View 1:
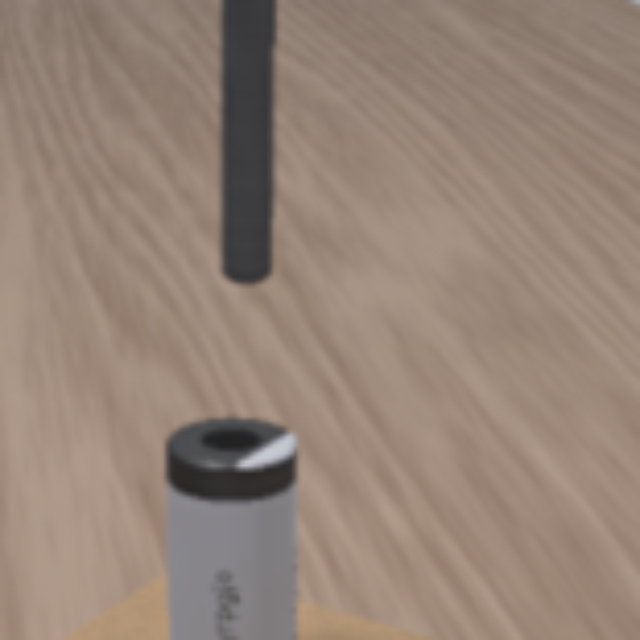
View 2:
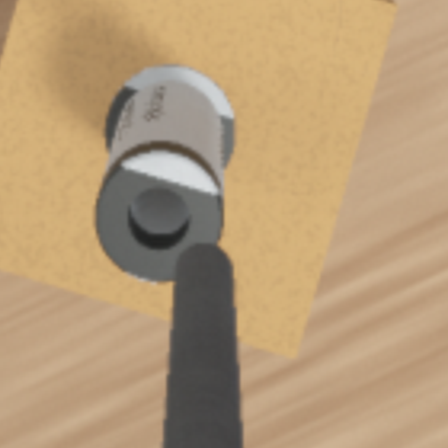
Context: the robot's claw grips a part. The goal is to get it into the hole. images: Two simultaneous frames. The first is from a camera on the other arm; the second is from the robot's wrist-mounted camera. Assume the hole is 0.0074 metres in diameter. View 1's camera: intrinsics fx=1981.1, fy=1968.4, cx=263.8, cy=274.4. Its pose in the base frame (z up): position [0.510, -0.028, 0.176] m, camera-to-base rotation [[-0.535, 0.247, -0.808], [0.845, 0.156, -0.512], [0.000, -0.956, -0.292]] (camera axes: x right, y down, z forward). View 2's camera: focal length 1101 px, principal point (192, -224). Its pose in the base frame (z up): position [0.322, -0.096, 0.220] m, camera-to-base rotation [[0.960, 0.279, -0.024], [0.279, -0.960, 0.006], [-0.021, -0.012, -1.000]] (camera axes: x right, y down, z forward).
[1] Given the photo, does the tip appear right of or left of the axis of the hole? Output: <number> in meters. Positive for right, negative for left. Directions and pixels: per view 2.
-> 0.0053
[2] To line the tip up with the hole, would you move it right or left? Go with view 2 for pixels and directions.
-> Left
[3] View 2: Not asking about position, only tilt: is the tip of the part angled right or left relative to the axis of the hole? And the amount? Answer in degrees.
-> 0.4° left
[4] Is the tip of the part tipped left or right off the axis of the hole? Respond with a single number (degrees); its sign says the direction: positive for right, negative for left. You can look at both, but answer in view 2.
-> -0.4
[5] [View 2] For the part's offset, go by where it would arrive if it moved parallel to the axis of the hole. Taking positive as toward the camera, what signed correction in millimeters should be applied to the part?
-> -4.0 mm
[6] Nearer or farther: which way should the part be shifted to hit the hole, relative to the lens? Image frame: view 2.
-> Farther
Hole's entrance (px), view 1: (231, 439)
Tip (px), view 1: (246, 279)
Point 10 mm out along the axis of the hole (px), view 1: (230, 359)
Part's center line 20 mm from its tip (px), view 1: (247, 103)
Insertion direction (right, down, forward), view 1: [0.00, 0.96, 0.29]
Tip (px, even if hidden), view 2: (204, 268)
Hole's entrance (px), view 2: (158, 218)
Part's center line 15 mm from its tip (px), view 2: (203, 343)
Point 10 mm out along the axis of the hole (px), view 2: (154, 254)
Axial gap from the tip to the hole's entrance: 0.0218 m
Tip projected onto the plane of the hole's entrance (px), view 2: (206, 188)
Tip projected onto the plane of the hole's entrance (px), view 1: (247, 460)
